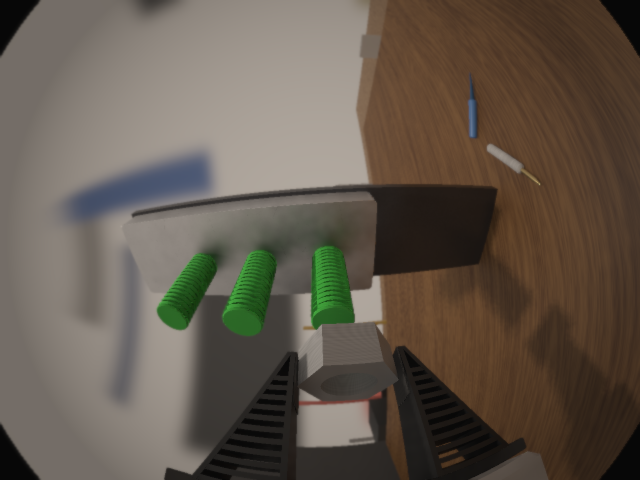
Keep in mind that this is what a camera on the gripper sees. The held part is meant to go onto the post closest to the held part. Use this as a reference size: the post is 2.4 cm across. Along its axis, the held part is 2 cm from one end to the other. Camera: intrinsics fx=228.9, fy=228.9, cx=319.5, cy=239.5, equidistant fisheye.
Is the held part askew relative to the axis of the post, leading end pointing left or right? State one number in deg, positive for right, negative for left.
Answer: 0

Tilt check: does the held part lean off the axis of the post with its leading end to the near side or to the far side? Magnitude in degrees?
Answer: 0°

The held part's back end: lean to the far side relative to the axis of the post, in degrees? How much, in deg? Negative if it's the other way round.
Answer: 0

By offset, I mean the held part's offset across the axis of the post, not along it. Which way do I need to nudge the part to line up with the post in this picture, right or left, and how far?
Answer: Left, 4.7 mm

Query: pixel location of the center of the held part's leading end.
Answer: (345, 348)

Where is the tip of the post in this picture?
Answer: (333, 322)

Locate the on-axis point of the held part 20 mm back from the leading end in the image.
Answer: (349, 384)

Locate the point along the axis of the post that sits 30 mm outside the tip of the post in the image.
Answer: (336, 372)

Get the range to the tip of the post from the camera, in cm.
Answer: 12.1 cm

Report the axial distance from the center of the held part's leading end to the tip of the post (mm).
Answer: 15.4 mm

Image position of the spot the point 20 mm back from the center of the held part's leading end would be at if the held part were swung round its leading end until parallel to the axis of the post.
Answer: (349, 384)

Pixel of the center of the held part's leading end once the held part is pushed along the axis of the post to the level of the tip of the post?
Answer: (342, 324)

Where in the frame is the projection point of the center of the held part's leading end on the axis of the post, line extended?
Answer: (335, 346)
